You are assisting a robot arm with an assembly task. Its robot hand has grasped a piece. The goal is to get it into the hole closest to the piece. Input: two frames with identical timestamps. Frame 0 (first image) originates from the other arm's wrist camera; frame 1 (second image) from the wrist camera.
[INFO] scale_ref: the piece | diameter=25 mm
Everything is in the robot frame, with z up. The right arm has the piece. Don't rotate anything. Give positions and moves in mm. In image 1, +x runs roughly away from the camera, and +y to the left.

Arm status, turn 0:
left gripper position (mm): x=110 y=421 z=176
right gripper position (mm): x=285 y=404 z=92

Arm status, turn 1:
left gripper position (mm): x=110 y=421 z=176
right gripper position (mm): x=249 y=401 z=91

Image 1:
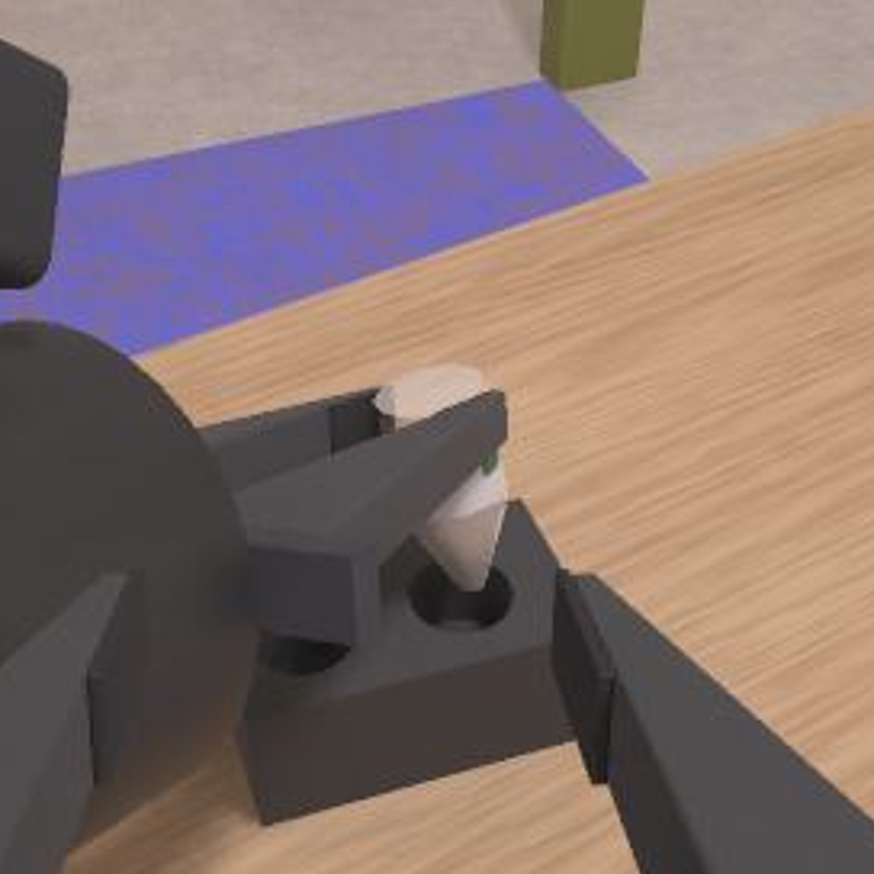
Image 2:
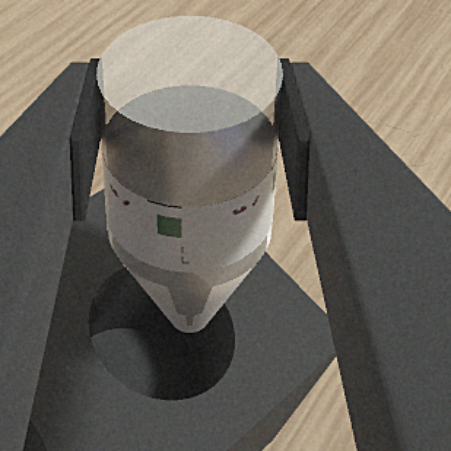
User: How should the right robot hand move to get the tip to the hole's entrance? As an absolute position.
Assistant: x=251 y=403 z=85
